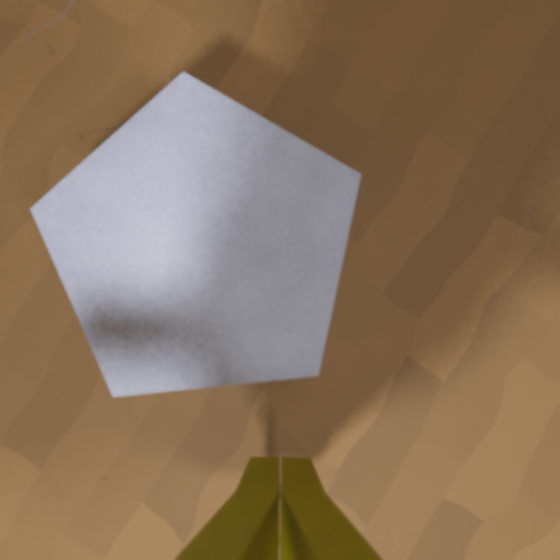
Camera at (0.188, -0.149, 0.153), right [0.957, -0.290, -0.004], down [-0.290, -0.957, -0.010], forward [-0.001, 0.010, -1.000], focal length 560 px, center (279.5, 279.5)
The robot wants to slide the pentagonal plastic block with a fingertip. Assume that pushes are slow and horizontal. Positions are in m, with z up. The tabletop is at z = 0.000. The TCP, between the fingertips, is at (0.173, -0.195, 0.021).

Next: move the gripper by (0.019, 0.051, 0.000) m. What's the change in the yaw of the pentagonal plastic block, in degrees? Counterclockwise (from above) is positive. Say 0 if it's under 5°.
28
